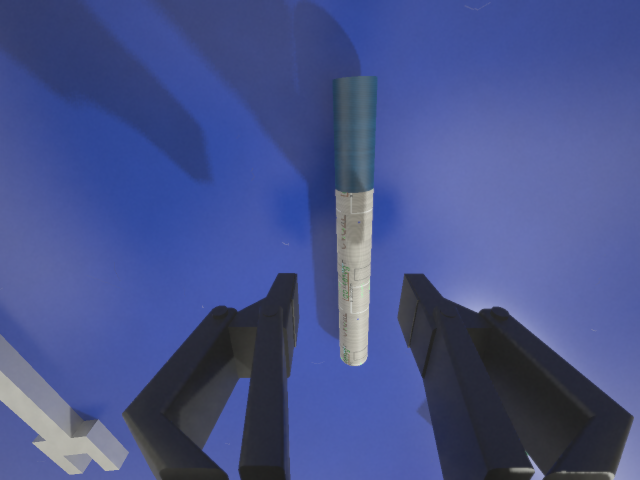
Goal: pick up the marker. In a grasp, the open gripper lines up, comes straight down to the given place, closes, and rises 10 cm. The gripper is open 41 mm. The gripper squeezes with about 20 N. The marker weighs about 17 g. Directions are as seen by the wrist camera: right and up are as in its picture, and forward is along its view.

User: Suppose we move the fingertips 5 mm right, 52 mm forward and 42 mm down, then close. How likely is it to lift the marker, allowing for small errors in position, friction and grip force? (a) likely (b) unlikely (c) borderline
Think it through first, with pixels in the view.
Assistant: Open fingertips: (314, 349) and (383, 349)
Their height above the table: 6 mm
Way in: clear.
The fingers overlap it by 10 mm from their tips.
Width at the pads: 15 mm
Once gripped, the pads press on it head-on.
Weight: about 17 g
Center of mass: (354, 248), 66 mm horizontally from the middle of where it's gripped
The pads can hold that.
Answer: a
